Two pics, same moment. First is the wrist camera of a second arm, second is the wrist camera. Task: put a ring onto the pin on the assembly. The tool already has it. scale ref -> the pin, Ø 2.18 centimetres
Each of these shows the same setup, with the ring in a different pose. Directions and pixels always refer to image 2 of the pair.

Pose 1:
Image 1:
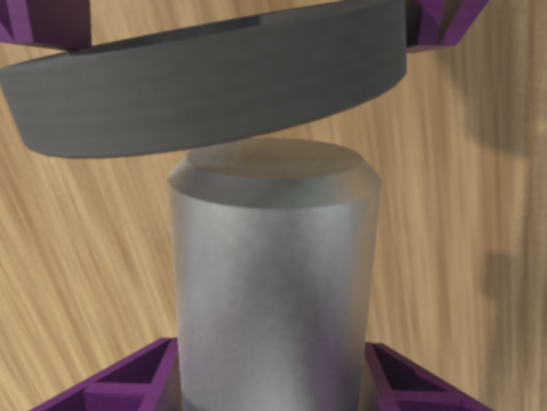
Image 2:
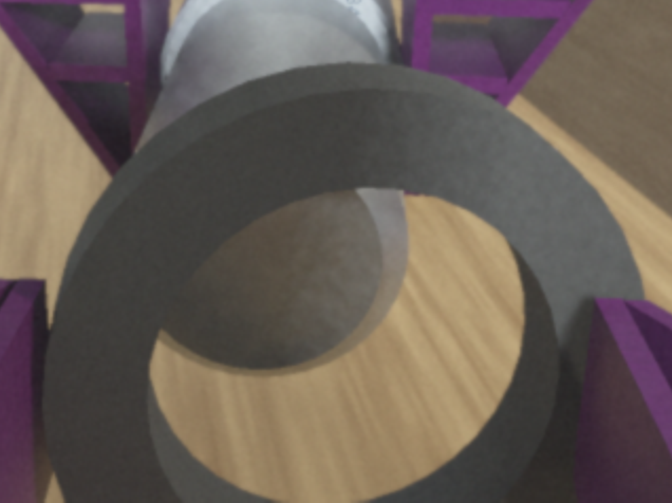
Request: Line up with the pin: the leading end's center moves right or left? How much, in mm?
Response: 6.0 mm left

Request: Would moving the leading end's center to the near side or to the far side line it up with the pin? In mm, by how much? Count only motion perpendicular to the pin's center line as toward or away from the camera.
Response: 1.8 mm to the near side
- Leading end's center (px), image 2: (340, 334)
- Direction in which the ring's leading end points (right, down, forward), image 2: [-0.15, -0.19, 0.97]
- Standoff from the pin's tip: 5.5 mm

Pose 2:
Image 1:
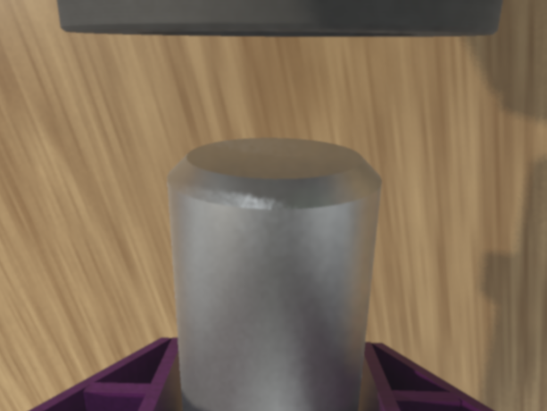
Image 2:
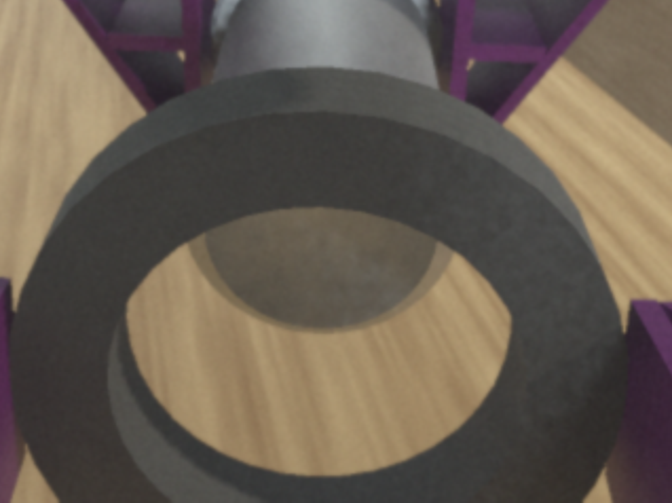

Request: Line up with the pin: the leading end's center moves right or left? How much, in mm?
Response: 0.0 mm

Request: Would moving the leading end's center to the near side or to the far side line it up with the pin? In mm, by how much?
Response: 0.0 mm
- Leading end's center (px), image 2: (318, 324)
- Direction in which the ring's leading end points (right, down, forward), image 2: [0.03, -0.34, 0.94]
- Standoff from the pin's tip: 11.4 mm

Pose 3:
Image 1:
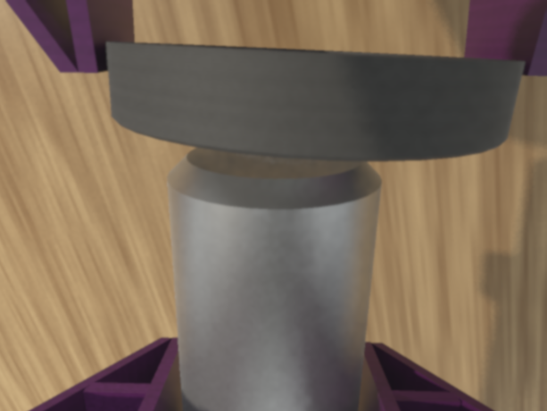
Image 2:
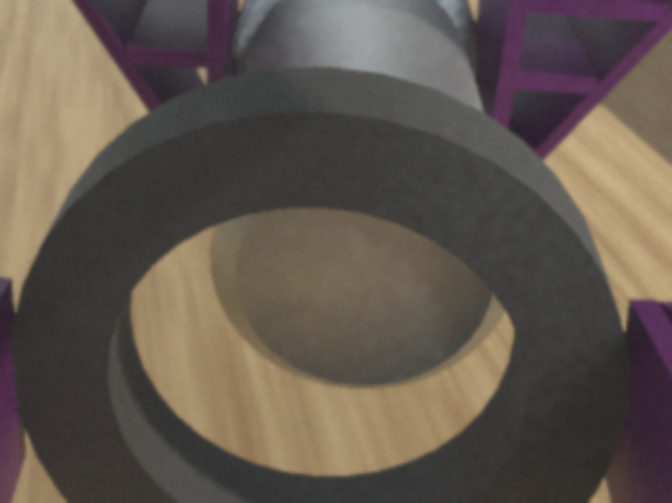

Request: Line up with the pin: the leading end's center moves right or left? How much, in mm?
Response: 3.0 mm right

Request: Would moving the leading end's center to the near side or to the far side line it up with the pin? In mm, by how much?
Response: 1.0 mm to the near side
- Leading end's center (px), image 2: (320, 324)
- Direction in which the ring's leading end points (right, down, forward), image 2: [0.06, -0.34, 0.94]
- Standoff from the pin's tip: 3.6 mm

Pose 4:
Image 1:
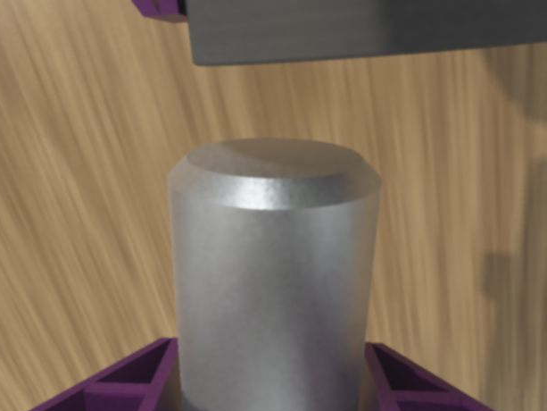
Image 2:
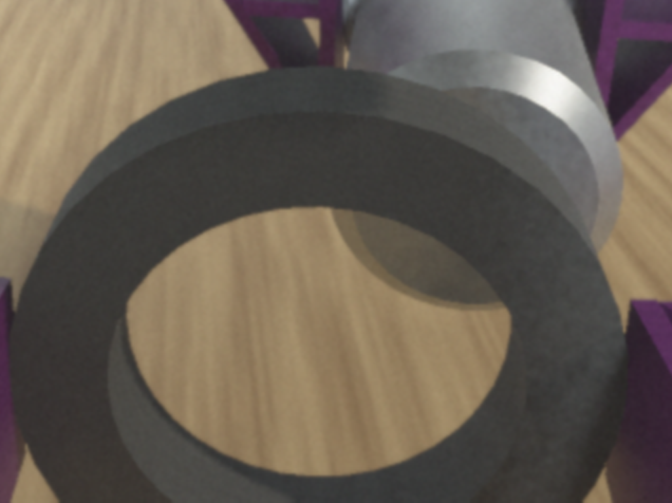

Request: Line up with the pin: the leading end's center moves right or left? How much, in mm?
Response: 10.1 mm right

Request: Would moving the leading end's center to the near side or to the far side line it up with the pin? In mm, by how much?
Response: 4.5 mm to the near side
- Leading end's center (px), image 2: (318, 324)
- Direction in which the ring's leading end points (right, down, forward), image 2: [0.03, -0.34, 0.94]
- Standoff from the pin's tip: 10.0 mm

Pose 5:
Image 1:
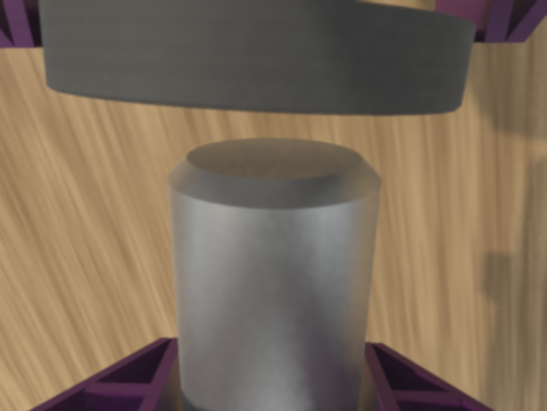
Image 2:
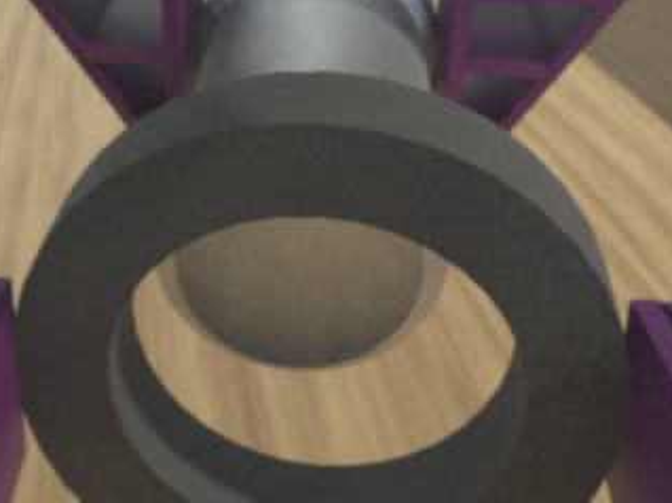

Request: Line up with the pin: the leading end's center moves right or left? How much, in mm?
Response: 1.9 mm left
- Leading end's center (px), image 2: (322, 321)
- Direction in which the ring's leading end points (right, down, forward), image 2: [0.09, -0.39, 0.92]
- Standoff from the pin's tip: 6.0 mm
